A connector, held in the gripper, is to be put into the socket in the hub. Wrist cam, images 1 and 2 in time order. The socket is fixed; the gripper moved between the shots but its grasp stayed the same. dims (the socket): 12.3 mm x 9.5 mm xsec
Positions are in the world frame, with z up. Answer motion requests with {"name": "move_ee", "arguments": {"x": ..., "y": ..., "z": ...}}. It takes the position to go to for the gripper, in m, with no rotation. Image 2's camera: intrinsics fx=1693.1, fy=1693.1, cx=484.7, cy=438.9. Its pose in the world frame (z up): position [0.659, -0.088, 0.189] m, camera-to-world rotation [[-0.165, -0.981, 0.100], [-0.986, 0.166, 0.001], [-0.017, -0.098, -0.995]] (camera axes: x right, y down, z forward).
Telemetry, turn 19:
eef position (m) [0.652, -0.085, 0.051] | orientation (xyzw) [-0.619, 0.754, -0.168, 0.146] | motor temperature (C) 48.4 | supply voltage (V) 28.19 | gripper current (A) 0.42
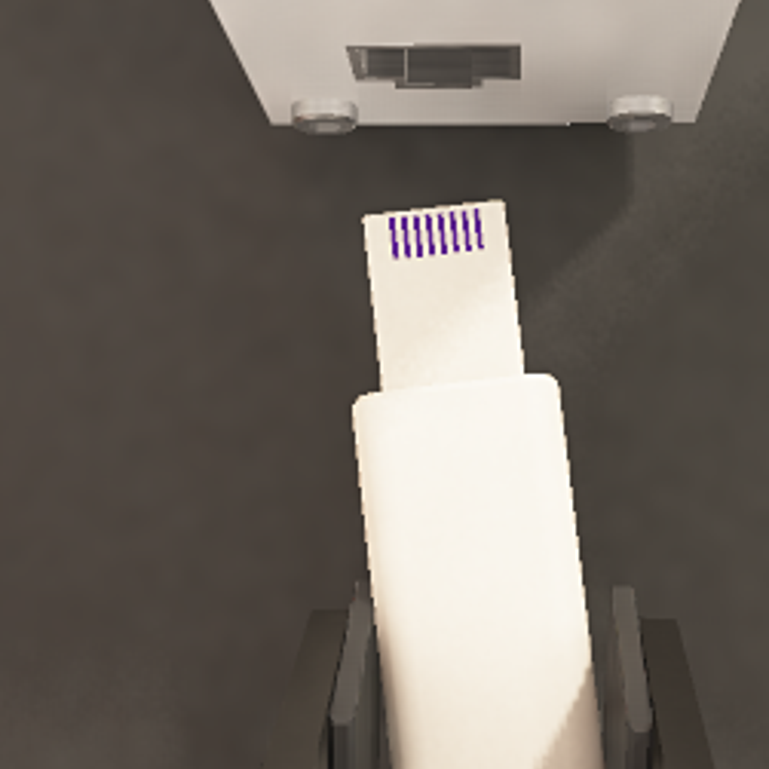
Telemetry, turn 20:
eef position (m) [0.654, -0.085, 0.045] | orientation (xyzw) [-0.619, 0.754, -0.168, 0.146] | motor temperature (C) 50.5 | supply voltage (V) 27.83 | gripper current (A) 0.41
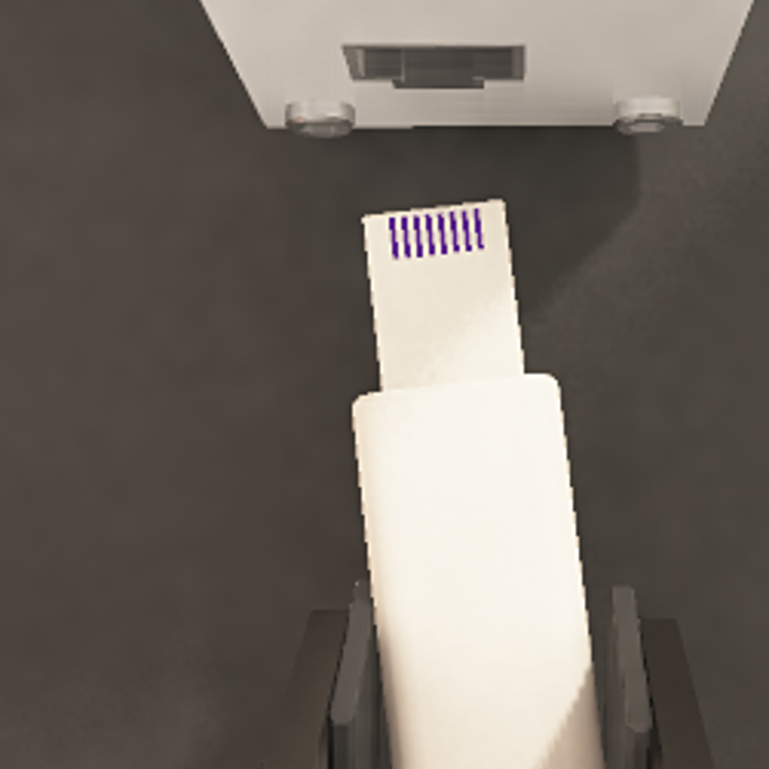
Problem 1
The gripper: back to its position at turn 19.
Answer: {"name": "move_ee", "arguments": {"x": 0.652, "y": -0.085, "z": 0.051}}

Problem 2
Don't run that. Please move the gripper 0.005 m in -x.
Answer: {"name": "move_ee", "arguments": {"x": 0.649, "y": -0.085, "z": 0.045}}

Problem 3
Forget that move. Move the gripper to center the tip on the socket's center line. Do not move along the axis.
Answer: {"name": "move_ee", "arguments": {"x": 0.654, "y": -0.086, "z": 0.054}}
